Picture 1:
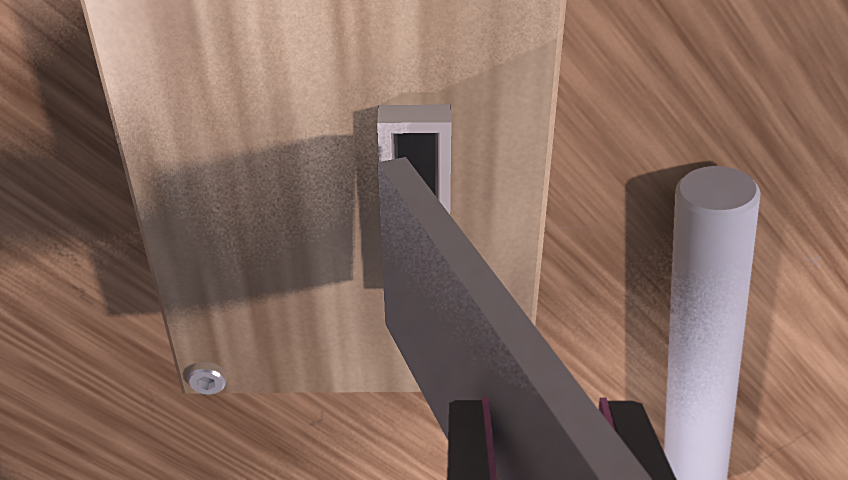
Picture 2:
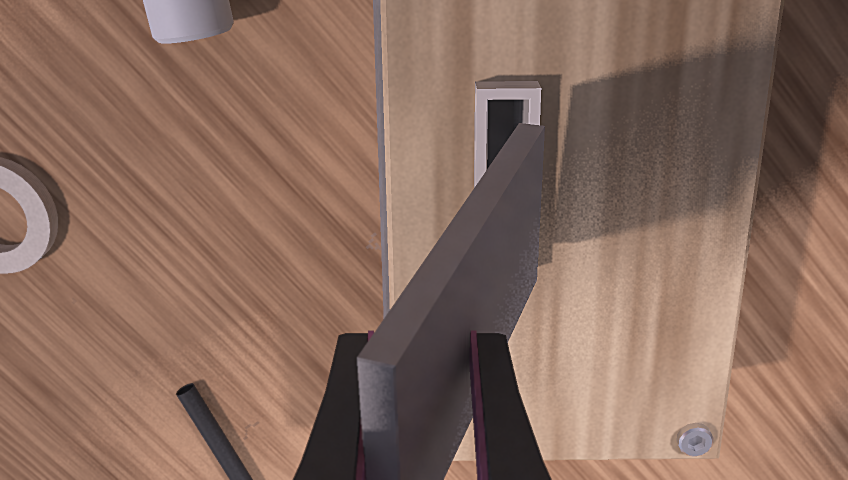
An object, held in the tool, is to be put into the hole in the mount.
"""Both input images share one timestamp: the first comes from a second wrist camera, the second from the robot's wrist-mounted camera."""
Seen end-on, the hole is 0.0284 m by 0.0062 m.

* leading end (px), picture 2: (528, 204)
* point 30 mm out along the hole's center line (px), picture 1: (415, 378)
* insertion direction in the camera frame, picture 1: [0.00, -0.63, 0.78]
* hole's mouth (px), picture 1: (415, 219)
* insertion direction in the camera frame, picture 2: [0.00, -0.40, 0.92]
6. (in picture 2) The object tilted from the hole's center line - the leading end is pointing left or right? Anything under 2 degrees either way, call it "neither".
right
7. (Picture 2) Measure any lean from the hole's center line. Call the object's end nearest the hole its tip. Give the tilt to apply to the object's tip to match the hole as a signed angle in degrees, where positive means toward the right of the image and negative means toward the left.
-21°
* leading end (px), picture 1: (394, 244)
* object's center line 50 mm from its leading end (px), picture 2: (413, 411)
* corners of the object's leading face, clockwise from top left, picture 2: (519, 122), (545, 125), (537, 279), (514, 275)
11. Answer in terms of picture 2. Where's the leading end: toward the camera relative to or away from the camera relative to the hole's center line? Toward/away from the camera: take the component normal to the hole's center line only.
away
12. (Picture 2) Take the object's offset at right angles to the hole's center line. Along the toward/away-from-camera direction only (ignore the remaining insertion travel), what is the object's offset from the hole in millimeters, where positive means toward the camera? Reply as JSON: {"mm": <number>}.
{"mm": -1.1}
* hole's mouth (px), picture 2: (506, 188)
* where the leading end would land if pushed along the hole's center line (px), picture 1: (395, 217)
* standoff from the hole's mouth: 5.9 mm
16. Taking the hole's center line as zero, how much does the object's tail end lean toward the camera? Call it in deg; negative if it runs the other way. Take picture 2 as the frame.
-1
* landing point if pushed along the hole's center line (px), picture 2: (524, 190)
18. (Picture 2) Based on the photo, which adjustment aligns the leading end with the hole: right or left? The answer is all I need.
left
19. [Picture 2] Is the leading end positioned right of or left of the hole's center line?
right
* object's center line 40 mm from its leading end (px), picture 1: (520, 445)
